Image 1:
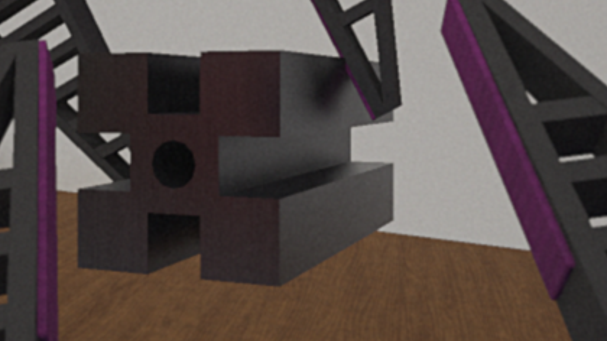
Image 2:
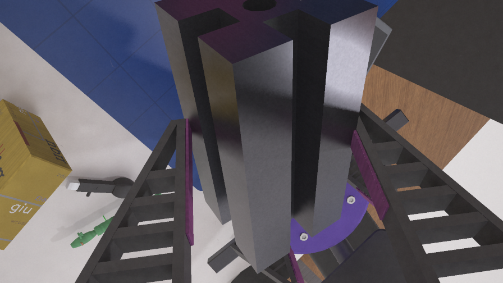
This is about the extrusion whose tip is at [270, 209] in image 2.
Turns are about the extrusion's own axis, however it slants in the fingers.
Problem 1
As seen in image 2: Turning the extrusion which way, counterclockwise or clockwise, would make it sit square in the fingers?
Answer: Clockwise

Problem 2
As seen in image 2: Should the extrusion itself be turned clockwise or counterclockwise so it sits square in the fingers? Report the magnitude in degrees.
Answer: Clockwise, 27°
